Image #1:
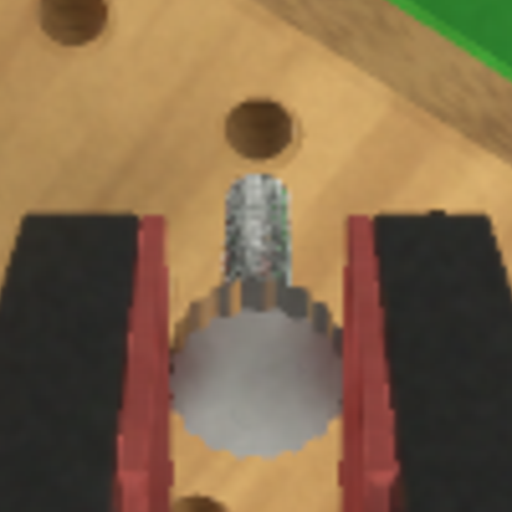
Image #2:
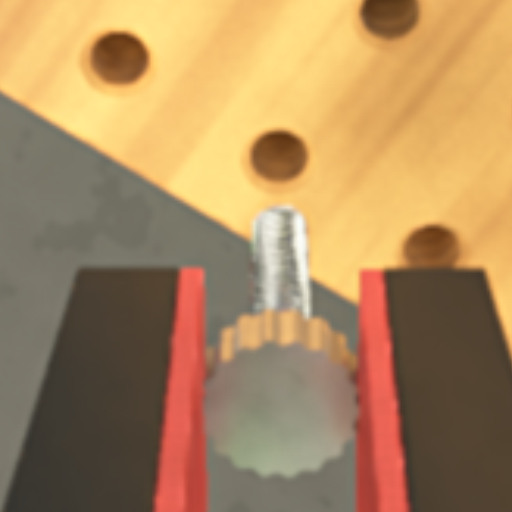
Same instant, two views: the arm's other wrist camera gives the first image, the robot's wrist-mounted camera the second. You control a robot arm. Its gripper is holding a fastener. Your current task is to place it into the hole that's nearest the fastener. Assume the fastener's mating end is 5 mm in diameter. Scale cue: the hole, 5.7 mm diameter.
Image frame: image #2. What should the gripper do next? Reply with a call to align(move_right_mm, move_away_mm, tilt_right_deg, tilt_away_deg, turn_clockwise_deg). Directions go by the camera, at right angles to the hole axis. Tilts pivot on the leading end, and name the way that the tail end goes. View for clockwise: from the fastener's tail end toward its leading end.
align(0.0, -0.3, 1, 0, 0)

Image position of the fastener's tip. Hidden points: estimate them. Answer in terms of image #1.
[257, 199]

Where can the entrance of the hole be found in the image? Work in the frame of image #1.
[258, 134]

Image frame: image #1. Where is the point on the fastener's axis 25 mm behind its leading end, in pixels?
[257, 380]

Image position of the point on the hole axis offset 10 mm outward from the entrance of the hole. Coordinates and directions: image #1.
[257, 192]

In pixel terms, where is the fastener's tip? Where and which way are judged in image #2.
[280, 227]

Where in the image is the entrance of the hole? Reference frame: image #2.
[279, 160]

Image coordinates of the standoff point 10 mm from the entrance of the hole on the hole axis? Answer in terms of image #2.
[279, 214]

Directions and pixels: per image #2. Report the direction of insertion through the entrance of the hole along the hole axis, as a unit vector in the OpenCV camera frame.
[-0.01, -0.31, 0.95]

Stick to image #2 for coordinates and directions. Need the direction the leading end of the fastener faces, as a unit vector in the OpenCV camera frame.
[0.00, -0.31, 0.95]

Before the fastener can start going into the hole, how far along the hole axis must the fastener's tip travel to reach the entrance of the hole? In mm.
12 mm

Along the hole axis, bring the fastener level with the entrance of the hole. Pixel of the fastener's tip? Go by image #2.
[278, 163]

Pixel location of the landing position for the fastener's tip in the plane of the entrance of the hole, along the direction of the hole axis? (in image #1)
[258, 130]
